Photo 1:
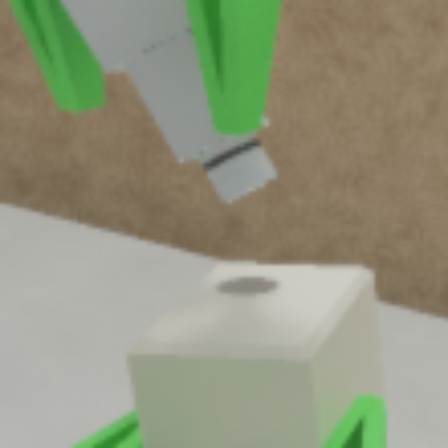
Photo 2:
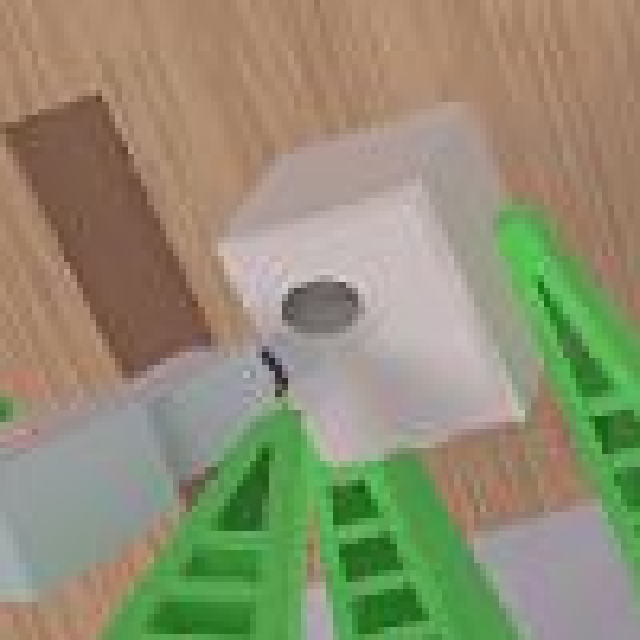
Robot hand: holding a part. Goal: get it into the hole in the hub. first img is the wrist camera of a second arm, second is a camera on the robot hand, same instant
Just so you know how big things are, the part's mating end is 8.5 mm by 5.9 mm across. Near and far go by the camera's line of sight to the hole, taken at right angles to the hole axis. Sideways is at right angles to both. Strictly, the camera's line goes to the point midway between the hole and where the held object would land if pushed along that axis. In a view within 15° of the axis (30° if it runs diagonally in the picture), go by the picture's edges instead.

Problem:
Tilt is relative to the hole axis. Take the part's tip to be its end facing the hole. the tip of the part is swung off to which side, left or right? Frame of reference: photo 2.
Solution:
right
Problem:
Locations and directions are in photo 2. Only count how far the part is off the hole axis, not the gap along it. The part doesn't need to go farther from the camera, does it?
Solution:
Yes, it does.
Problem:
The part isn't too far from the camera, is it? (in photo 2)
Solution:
No, it isn't.
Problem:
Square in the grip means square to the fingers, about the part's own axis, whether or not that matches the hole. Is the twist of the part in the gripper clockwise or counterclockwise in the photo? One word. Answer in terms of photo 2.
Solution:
counterclockwise
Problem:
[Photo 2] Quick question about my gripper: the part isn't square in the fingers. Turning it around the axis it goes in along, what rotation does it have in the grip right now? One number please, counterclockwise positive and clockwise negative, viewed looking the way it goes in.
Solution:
20.6°
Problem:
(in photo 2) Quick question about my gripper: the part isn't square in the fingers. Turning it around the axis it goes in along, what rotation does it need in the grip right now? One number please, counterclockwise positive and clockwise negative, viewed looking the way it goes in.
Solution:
-20.6°
